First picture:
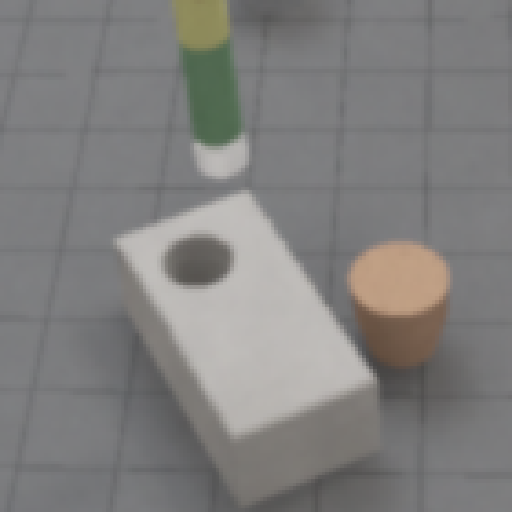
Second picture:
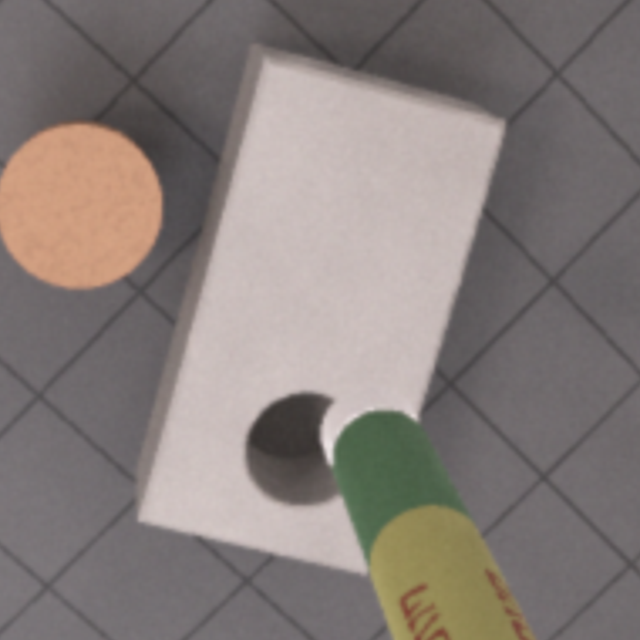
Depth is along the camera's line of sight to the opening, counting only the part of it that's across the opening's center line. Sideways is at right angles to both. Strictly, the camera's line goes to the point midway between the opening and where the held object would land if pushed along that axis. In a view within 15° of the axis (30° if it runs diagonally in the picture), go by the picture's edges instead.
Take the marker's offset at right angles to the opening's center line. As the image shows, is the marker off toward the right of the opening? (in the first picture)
Yes

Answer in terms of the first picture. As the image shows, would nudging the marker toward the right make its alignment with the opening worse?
Yes

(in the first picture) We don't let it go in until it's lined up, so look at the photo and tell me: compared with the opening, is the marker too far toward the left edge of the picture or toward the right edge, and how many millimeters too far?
Toward the right edge, 9 mm

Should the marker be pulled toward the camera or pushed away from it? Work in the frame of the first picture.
pushed

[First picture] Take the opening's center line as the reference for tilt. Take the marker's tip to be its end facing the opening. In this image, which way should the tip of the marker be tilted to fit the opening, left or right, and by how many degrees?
Left, 2 degrees

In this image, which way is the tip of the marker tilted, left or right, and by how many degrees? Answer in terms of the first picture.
Right, 2 degrees

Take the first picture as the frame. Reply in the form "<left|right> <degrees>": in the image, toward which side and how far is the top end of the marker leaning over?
left 2
